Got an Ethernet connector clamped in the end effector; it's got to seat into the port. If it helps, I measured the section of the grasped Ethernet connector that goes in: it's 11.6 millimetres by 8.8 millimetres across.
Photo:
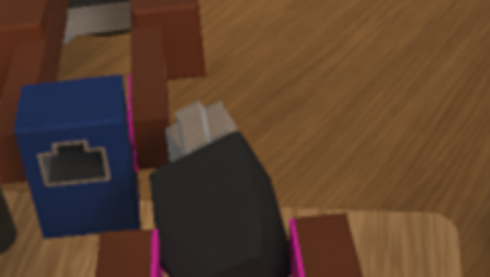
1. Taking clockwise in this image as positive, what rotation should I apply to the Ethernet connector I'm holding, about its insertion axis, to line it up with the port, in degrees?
+23.6°

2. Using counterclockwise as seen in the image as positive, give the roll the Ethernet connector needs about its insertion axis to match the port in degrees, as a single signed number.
-23.6

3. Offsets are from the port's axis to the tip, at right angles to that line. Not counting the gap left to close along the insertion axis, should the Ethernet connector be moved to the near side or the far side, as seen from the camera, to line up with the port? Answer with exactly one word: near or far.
far

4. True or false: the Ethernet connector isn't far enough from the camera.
True

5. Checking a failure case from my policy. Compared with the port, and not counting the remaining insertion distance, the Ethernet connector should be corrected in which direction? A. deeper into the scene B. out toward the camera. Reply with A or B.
A

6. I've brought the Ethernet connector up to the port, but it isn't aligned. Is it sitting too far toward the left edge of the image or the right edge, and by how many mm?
The right edge, 25.0 mm

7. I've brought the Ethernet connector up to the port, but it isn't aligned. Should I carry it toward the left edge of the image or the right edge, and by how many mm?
The left edge, 25.0 mm

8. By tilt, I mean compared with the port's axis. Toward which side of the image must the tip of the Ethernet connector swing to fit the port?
Right
